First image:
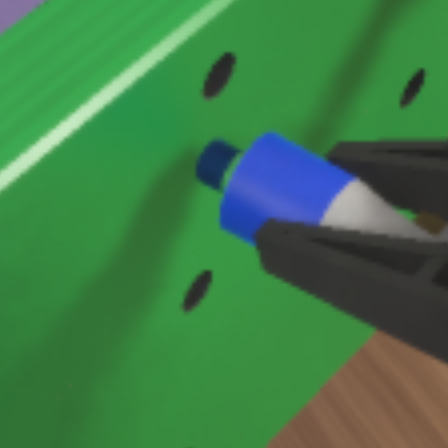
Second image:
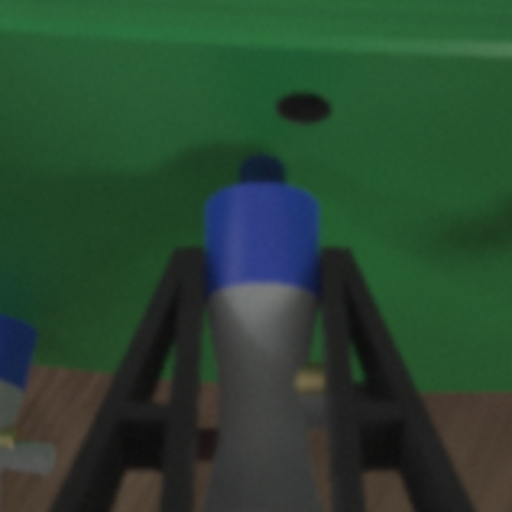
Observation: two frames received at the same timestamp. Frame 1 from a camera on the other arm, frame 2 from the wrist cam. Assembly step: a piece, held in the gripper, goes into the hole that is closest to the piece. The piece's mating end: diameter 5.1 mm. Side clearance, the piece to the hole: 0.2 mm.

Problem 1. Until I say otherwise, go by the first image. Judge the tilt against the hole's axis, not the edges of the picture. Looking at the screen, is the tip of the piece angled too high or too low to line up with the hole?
Too low

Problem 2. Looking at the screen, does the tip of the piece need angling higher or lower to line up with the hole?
Higher

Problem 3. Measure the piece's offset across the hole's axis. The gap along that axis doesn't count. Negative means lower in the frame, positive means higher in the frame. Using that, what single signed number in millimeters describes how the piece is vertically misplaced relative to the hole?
-8.1 mm

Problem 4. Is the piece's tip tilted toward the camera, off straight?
Yes.

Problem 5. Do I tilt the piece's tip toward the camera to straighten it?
No.

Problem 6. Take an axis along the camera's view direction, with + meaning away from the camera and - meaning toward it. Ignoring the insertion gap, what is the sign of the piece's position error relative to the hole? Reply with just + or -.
+

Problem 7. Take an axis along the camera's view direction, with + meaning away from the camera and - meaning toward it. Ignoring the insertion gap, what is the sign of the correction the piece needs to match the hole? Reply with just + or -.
-

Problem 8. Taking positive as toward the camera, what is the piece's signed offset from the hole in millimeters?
-3.4 mm
